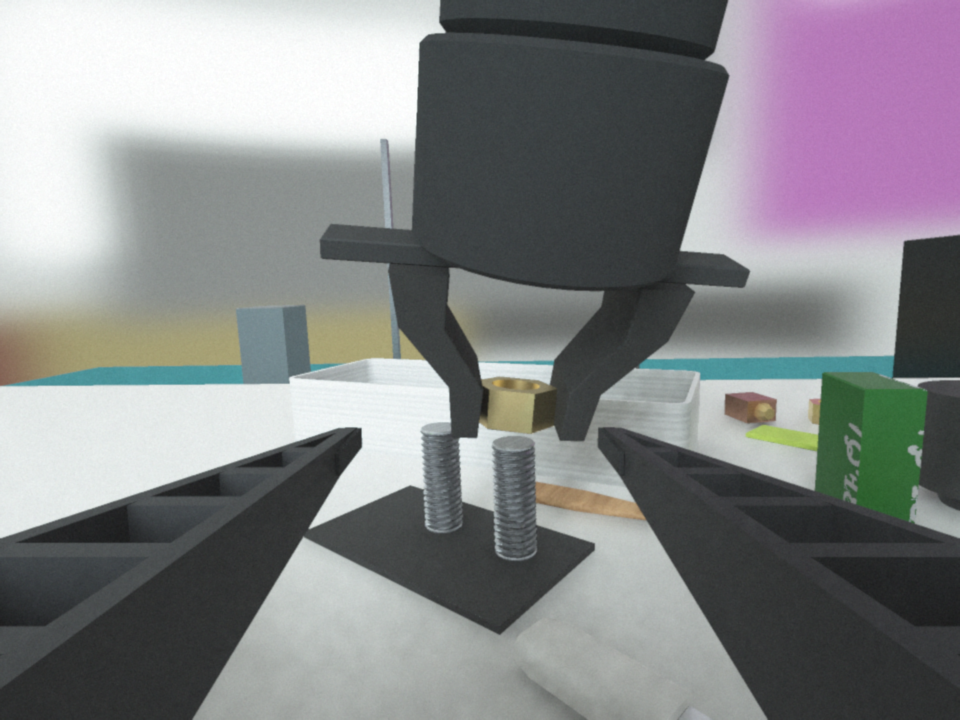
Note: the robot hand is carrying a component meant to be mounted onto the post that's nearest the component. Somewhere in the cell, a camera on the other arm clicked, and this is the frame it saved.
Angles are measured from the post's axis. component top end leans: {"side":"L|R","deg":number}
{"side":"R","deg":6}
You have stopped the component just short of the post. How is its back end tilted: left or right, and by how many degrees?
Right, 6°
